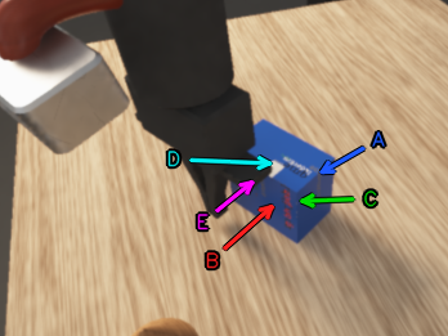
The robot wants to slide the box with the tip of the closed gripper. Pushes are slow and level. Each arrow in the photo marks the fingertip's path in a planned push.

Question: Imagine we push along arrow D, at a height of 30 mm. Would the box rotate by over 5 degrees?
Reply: Yes.
